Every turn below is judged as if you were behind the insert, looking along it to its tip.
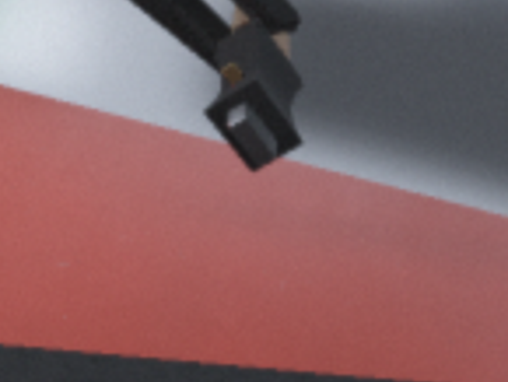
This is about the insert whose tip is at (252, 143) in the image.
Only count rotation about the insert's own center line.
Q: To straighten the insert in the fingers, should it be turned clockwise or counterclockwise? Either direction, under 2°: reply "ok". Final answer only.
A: clockwise

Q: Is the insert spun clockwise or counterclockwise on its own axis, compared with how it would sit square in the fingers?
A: counterclockwise
